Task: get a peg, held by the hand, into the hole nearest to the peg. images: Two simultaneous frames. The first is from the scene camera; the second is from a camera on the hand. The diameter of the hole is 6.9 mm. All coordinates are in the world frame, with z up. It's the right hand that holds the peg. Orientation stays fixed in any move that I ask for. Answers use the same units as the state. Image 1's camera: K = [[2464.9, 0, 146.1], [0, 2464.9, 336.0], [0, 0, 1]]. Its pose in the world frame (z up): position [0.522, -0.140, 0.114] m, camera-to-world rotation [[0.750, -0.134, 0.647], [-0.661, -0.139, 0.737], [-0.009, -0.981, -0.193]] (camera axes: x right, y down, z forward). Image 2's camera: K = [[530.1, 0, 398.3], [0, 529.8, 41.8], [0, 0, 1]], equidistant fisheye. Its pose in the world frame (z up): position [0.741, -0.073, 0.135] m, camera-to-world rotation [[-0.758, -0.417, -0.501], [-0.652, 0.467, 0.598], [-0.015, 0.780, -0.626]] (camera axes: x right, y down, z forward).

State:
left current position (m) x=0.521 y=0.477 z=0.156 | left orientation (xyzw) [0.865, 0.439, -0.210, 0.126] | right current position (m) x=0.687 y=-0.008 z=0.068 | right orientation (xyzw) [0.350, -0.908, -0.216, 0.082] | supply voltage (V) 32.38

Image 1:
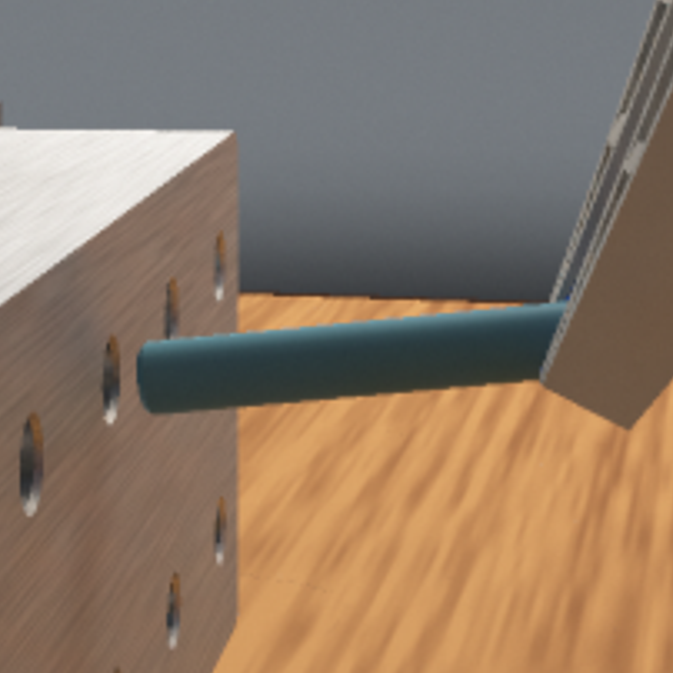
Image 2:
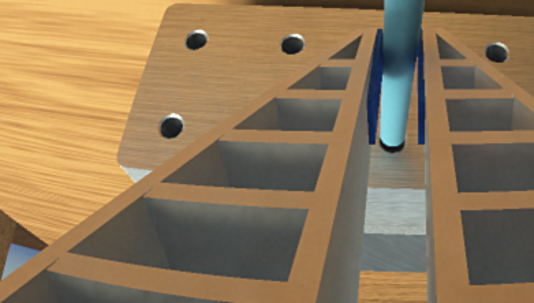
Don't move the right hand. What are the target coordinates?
x=0.687 y=-0.008 z=0.068
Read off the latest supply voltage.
32.38 V
